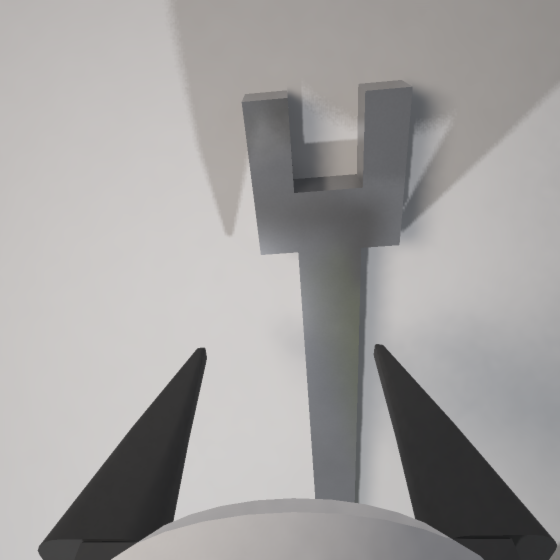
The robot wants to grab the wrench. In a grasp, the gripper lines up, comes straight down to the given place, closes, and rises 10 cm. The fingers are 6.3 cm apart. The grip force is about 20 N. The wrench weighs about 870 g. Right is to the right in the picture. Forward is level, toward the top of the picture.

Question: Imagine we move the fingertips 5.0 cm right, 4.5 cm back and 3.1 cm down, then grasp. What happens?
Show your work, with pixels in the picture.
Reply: Open fingertips: (324, 377) and (451, 375)
Their height above the table: 0.6 cm
Way in: a finger hits the wrench at (325, 386).
Answer: A finger hits the wrench on the way in.

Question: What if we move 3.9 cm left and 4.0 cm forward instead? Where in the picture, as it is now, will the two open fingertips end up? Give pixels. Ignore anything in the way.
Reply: (73, 261) and (267, 256)

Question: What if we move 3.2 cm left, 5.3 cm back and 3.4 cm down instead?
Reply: (164, 383) and (286, 381)

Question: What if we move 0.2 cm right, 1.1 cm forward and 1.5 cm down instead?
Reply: (213, 305) and (374, 301)
